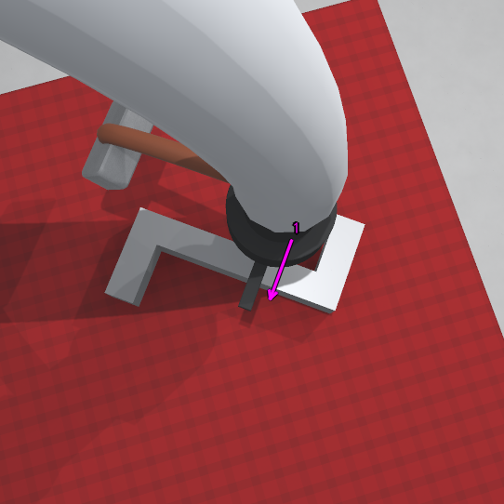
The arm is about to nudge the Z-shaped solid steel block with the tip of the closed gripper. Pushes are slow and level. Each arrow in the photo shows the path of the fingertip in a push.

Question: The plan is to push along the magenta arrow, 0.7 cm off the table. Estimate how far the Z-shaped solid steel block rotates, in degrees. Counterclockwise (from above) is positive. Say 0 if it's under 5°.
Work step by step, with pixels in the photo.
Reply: The push goes from [291, 240] to [270, 298].
In the photo, it goes mostly down.
The center of mass is at [236, 261].
The push's line passes right of the center of mass.
Pushing down, right of the center of mass, turns it clockwise.
Answer: -22
